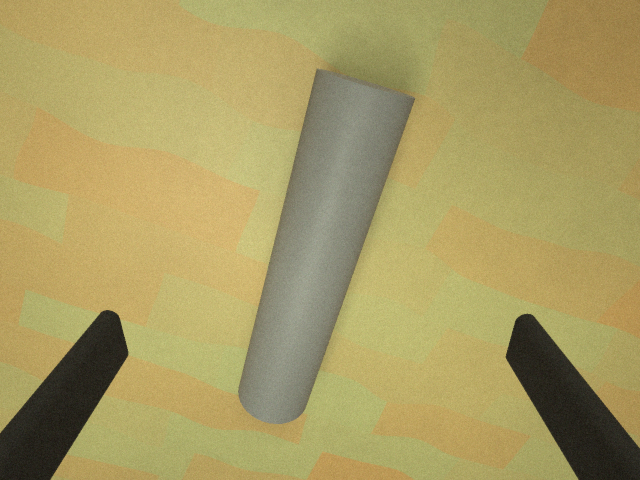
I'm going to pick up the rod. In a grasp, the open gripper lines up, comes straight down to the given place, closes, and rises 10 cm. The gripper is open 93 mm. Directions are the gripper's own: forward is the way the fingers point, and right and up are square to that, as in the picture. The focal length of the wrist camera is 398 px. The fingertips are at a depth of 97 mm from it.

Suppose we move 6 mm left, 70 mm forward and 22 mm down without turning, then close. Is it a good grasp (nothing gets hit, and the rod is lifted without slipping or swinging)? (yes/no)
no
